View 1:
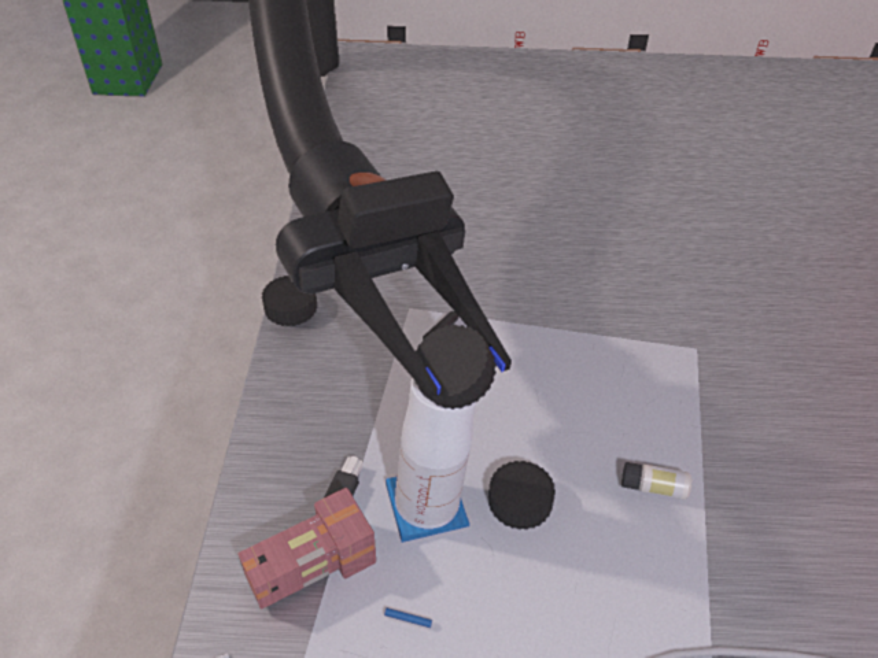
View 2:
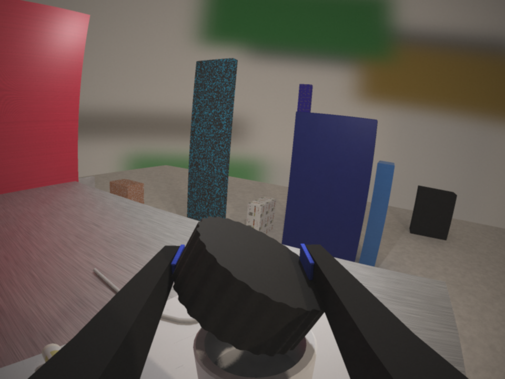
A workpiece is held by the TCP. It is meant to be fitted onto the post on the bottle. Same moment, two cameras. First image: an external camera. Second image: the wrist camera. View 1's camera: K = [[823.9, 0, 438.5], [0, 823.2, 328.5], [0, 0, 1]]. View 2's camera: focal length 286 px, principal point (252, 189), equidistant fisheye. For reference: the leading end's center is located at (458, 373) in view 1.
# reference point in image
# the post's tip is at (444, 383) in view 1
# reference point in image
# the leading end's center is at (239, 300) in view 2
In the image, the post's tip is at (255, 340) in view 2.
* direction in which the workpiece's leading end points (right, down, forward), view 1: [0.35, 0.48, 0.80]
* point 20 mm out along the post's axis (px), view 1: (448, 362)
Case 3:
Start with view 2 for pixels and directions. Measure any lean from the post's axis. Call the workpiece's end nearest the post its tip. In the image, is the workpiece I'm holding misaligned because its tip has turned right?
No
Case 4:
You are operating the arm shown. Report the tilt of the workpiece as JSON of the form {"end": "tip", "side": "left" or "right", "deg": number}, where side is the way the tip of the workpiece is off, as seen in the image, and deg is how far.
{"end": "tip", "side": "left", "deg": 29}
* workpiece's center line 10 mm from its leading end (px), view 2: (254, 278)
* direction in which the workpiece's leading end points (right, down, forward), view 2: [-0.49, 0.86, 0.16]
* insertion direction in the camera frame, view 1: [-0.10, 0.71, 0.70]
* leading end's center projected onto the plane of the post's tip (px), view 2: (240, 330)
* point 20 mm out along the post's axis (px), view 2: (255, 292)
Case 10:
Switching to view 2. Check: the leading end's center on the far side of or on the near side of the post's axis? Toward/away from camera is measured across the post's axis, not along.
far side
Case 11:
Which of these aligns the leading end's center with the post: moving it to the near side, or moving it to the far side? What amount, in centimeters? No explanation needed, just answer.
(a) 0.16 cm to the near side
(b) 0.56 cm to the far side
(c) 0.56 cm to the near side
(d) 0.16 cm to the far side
c
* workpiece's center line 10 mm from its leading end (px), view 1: (453, 366)
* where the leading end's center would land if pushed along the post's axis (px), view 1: (456, 387)
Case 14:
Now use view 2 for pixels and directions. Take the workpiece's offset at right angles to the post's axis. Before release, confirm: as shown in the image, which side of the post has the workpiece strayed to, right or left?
Left
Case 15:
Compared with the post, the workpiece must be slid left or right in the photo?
Right
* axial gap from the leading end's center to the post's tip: 1.33 cm
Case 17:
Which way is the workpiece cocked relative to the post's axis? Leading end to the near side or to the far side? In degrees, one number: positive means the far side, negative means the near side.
-1
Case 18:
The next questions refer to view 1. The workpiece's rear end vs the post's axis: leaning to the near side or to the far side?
near side
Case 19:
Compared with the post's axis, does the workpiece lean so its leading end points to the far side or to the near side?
far side
